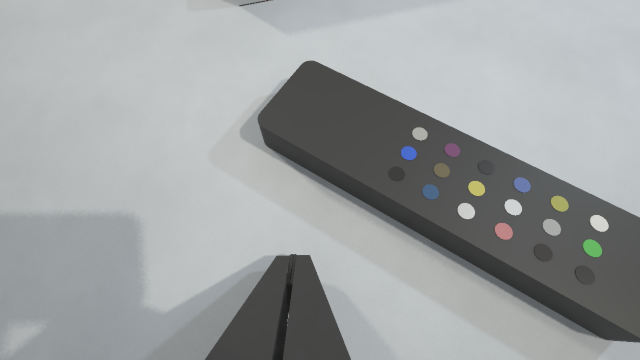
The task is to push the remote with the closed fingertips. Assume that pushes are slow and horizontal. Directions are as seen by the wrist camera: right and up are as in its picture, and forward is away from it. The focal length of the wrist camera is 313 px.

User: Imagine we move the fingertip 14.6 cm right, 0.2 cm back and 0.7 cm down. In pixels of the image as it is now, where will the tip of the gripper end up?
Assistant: (638, 283)

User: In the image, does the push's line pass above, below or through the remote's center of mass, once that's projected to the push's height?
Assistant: Below it

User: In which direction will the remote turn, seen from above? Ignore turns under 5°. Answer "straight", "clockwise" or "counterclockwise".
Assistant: counterclockwise
